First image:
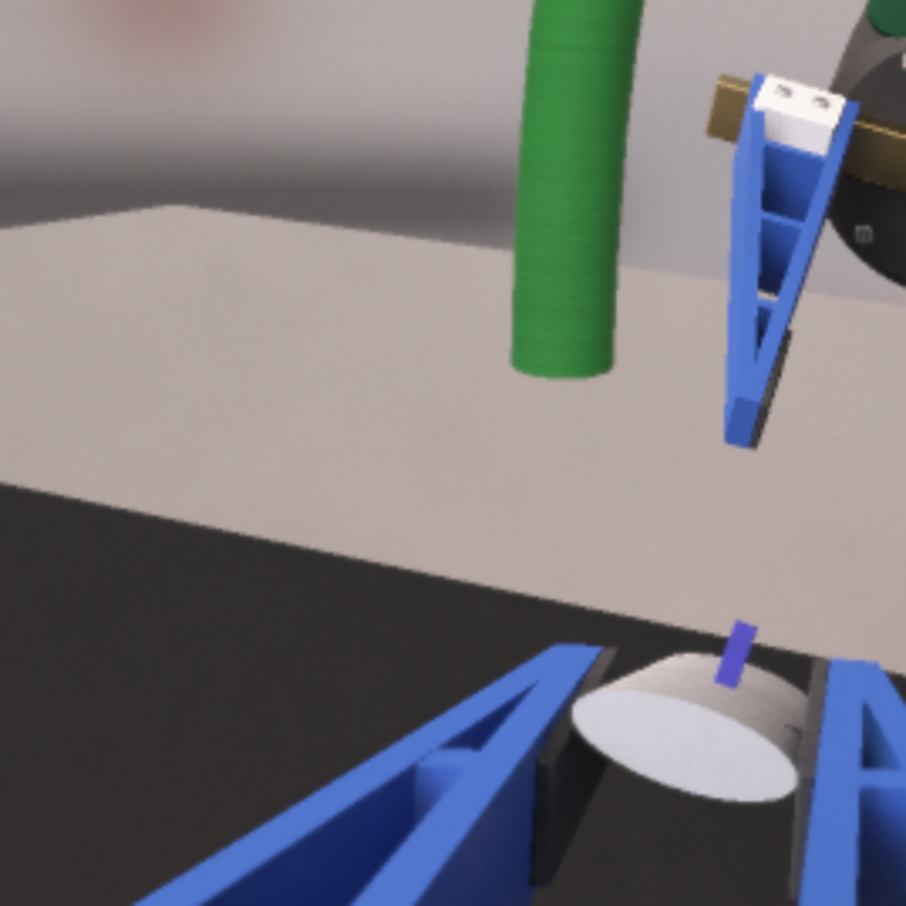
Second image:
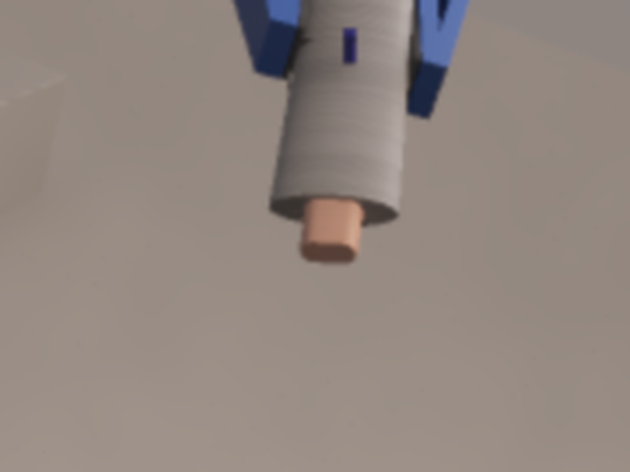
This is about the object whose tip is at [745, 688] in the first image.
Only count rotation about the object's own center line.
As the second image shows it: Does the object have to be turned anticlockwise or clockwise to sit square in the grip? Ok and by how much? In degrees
15.7° clockwise
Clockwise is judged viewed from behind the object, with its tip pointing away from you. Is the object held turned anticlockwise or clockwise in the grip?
Clockwise
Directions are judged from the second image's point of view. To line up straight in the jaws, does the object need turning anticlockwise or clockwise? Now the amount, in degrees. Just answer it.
15.7° clockwise
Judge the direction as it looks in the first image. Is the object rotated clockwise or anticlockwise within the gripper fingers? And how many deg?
15.7° clockwise
